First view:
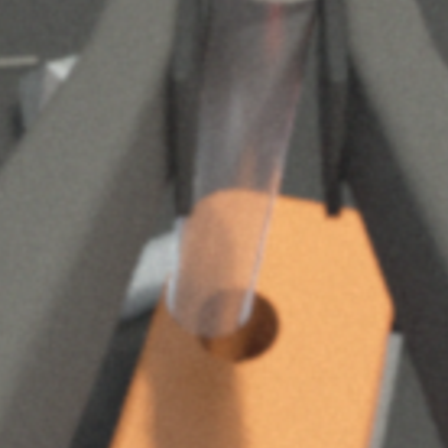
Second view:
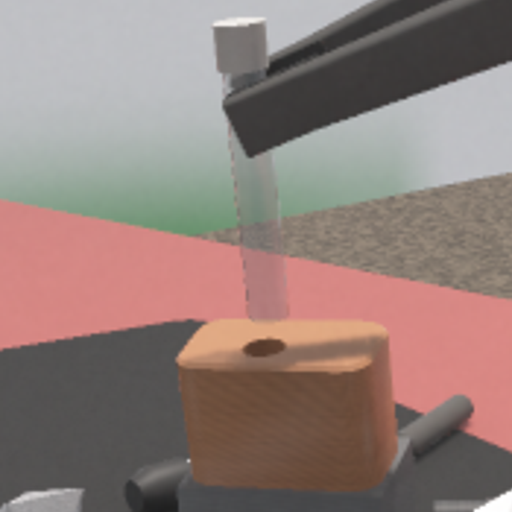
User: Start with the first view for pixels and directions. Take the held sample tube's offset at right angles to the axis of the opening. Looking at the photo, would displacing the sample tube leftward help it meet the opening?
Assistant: No
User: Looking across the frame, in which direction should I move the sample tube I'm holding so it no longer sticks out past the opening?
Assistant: To the right.
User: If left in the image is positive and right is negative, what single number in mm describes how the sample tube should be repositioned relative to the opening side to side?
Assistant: -4.4 mm
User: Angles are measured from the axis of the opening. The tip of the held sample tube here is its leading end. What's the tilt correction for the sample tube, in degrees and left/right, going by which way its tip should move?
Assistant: 7° right
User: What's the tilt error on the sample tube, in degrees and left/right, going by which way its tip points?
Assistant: 7° left
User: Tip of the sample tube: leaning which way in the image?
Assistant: Left
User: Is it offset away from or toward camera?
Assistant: Toward
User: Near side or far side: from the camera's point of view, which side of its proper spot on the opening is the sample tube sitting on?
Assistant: Near side
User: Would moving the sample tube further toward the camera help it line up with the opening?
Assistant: No
